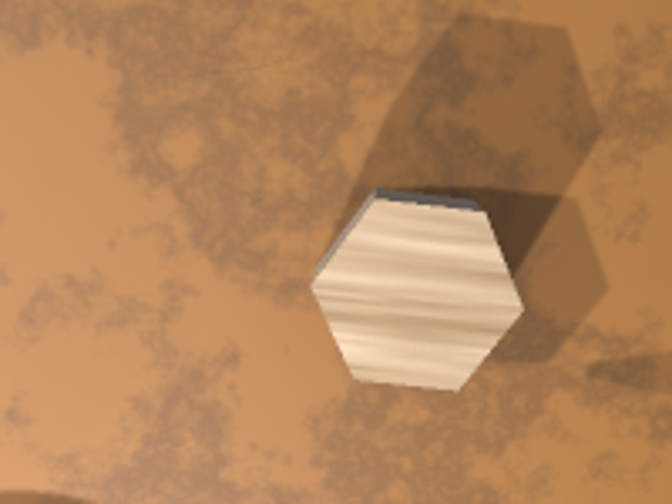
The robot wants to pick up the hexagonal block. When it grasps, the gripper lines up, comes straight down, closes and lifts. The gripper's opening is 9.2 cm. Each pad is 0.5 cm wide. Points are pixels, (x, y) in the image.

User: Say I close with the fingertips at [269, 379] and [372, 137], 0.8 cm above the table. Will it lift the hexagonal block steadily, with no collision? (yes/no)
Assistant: no
